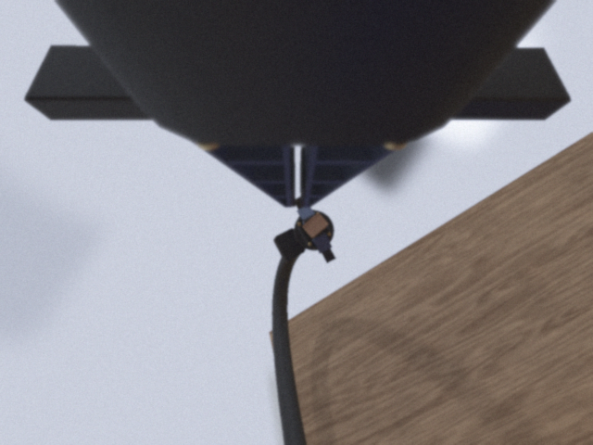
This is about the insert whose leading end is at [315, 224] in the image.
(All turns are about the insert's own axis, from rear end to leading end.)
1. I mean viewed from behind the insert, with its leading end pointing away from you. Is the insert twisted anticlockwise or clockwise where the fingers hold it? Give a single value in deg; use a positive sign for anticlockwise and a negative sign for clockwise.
-12.8
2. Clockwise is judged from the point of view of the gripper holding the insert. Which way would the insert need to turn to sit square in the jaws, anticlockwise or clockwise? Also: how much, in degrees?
12.8° anticlockwise
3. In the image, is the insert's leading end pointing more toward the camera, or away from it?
Toward
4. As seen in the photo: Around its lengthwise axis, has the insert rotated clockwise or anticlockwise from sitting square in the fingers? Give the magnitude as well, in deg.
12.8° anticlockwise
